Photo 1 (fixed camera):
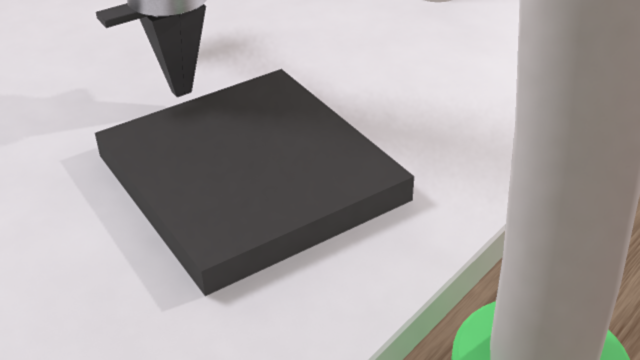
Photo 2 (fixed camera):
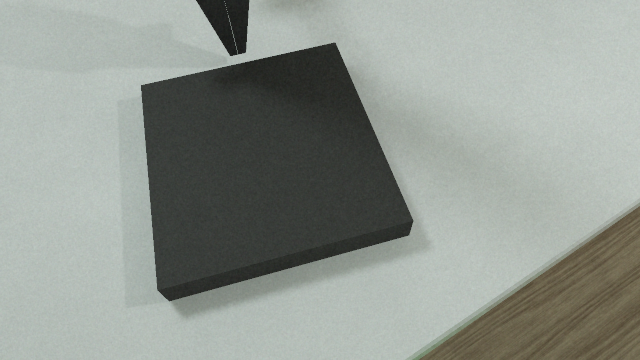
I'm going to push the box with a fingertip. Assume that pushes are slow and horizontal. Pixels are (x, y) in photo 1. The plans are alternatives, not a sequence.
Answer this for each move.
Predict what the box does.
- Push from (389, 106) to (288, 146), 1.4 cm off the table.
It slides along with almost no turn.
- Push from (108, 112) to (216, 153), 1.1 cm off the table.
It slides along with almost no turn.
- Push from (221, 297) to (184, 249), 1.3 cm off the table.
It slides, and turns clockwise by about 10° (seen from above).
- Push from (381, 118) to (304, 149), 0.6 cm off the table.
It slides along with almost no turn.
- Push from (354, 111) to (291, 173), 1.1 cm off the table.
It slides, and turns clockwise by about 15° (seen from above).
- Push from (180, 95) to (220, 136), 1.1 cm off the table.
It slides along with almost no turn.
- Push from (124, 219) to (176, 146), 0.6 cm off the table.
It slides, and turns clockwise by about 30° (seen from above).
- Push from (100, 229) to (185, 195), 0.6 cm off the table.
It slides along with almost no turn.
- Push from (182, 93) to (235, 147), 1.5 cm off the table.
It slides along with almost no turn.
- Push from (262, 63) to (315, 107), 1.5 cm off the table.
It slides, and turns clockwise by about 20° (seen from above).
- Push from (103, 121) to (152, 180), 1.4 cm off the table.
It slides, and turns counterclockwise by about 20° (seen from above).
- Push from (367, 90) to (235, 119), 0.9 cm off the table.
It slides, and turns counterclockwise by about 25° (seen from above).
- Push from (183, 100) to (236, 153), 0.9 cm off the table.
It slides along with almost no turn.
